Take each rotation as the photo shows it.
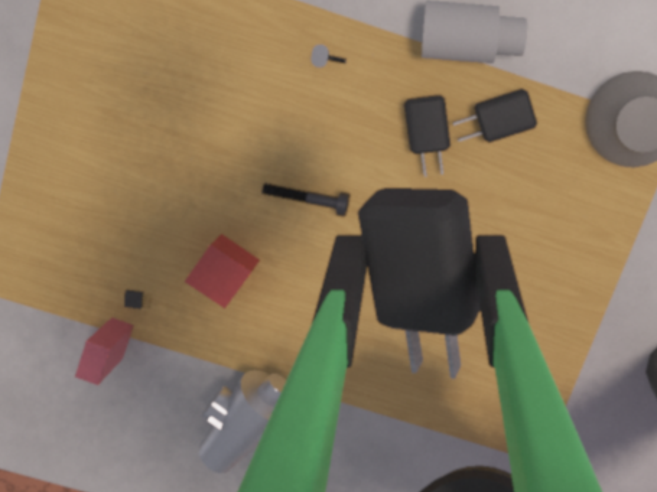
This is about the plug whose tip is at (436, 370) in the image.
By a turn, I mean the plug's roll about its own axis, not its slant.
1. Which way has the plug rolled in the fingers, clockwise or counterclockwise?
Clockwise
